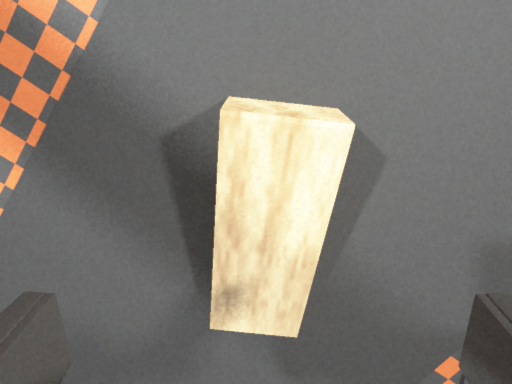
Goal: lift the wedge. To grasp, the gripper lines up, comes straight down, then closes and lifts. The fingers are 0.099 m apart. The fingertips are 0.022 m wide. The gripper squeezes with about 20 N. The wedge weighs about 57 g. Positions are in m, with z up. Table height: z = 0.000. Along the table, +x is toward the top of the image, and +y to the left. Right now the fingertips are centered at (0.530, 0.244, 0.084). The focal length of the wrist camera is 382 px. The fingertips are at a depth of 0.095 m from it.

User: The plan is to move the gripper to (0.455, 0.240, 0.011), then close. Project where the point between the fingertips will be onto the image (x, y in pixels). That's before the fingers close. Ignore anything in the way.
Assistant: (270, 347)

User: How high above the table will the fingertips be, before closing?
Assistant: 0.011 m

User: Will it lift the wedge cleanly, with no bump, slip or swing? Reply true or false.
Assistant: false
